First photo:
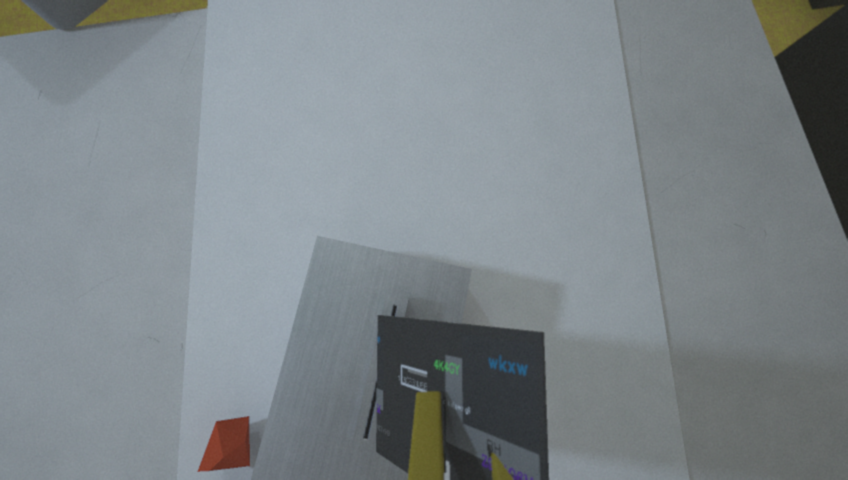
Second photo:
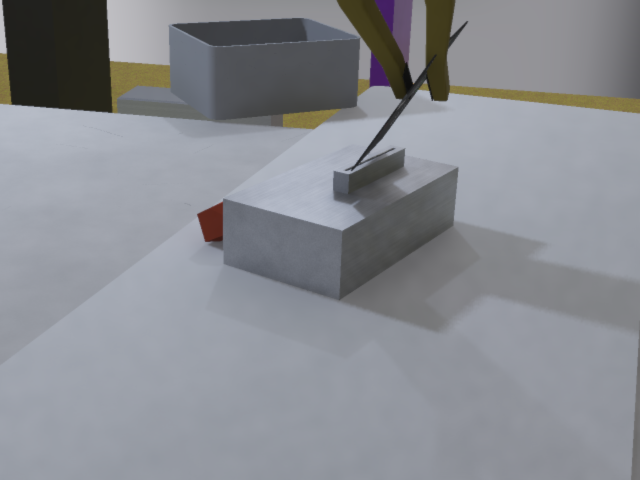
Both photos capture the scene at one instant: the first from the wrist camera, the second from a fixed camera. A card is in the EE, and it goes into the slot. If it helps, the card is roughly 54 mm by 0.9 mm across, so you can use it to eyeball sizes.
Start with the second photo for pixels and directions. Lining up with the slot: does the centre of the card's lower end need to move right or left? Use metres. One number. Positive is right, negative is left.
+0.0023

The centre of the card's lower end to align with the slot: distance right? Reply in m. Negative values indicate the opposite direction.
+0.0023

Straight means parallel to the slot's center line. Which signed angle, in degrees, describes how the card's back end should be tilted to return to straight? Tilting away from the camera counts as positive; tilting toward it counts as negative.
+15°

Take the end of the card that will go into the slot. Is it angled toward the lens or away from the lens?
Away from the lens

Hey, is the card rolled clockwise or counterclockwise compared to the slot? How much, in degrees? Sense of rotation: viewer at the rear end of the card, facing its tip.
Counterclockwise, 14 degrees

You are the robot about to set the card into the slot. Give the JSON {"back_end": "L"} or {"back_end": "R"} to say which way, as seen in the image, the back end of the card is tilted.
{"back_end": "R"}

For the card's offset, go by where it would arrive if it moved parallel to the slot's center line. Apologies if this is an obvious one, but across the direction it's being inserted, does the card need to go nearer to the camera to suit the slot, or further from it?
further

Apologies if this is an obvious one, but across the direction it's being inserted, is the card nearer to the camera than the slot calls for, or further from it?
nearer
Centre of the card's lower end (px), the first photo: (377, 381)
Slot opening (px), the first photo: (380, 370)
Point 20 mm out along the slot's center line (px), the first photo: (377, 375)
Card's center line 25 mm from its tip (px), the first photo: (410, 394)
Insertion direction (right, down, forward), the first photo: [-0.04, 0.20, 0.98]
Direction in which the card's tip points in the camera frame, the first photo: [-0.56, 0.10, 0.82]
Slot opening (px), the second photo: (370, 158)
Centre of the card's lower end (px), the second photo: (367, 153)
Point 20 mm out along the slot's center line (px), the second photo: (372, 124)
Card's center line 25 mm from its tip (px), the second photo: (391, 121)
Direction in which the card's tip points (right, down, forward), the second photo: [-0.50, 0.67, 0.55]
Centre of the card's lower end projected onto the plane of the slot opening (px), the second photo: (366, 160)
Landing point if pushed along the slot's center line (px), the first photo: (378, 380)
